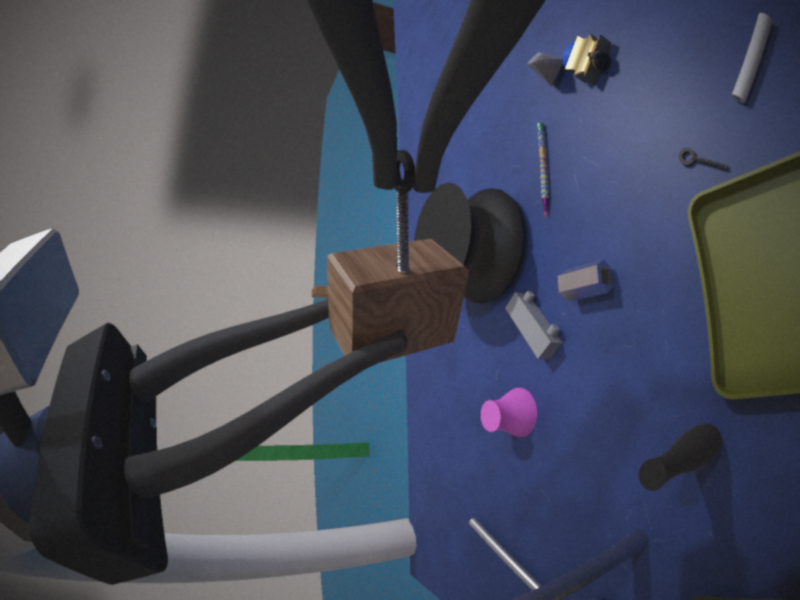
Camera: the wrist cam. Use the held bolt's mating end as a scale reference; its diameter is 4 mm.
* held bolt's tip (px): (403, 270)
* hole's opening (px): (403, 266)
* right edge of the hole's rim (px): (411, 266)
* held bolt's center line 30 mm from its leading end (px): (402, 180)
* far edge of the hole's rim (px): (404, 262)
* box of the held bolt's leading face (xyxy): [397, 268, 409, 272]
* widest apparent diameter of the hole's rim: 15 px
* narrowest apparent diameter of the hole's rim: 7 px
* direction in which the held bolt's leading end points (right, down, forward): [0.02, 0.88, 0.47]
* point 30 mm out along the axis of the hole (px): (411, 181)
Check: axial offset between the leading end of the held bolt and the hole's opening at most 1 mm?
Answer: yes
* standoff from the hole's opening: 0.4 mm
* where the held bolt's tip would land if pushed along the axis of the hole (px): (403, 271)
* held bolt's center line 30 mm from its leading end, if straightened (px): (411, 183)
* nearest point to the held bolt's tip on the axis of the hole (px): (403, 264)
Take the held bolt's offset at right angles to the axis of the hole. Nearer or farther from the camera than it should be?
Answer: nearer
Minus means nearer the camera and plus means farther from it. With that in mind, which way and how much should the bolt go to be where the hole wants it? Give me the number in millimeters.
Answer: +3.9 mm
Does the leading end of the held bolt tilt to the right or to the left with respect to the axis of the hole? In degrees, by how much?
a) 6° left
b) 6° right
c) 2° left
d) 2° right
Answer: b
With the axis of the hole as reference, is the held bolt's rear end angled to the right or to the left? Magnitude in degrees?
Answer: left, 6°
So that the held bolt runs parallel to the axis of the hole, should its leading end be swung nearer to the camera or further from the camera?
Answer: further
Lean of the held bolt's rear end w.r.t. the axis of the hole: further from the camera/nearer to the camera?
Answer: further
